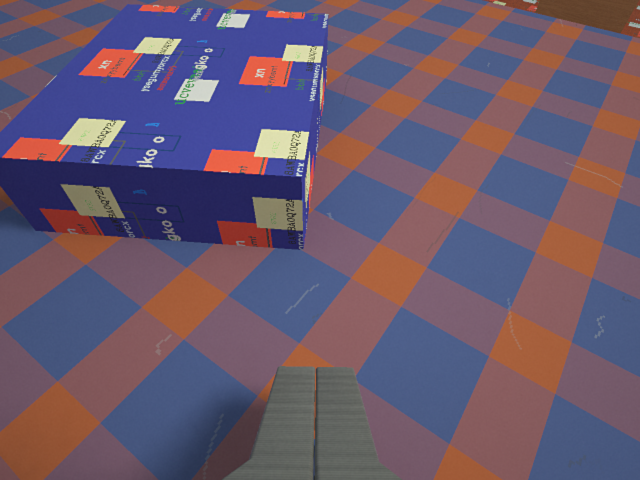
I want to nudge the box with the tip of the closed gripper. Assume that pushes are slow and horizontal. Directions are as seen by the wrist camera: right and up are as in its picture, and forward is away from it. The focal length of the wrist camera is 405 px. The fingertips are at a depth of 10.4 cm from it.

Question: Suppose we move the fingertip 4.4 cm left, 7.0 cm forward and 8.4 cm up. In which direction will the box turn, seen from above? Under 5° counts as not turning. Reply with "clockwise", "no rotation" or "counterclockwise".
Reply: no rotation

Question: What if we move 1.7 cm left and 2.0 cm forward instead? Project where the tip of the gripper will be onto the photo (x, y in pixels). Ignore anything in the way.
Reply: (261, 380)

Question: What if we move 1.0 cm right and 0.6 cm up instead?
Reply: (356, 385)

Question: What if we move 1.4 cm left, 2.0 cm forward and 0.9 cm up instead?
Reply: (271, 352)
